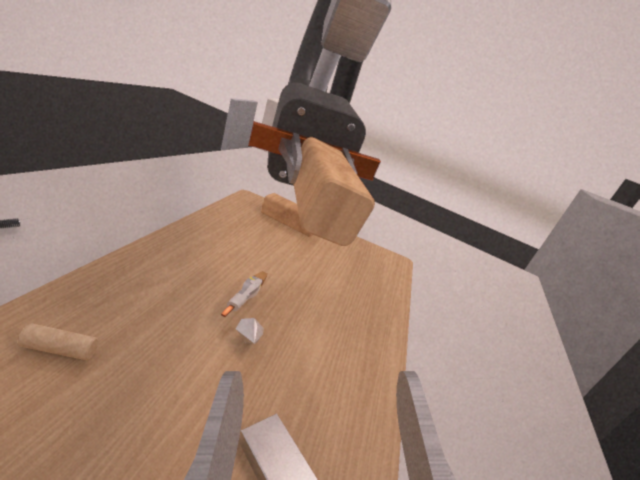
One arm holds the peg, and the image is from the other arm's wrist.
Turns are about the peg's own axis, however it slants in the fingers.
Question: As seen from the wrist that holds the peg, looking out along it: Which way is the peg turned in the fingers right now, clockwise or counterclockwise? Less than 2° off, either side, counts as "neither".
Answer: Counterclockwise
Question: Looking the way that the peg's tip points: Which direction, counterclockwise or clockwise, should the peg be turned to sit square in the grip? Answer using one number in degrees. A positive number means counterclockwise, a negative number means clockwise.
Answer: -10
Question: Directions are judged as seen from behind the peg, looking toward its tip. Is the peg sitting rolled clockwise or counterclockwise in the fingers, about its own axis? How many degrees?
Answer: 10° counterclockwise
